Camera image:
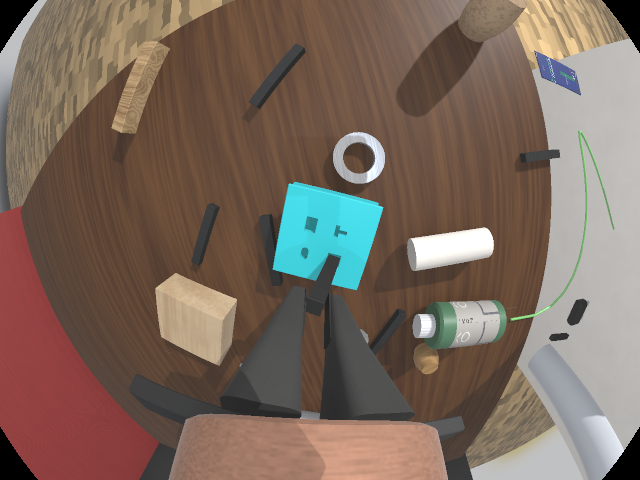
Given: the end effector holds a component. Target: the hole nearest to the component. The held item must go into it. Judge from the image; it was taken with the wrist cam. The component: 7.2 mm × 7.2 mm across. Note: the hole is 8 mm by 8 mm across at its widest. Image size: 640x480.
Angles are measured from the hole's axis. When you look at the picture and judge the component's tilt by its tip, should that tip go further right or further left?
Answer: The tip should go further left.
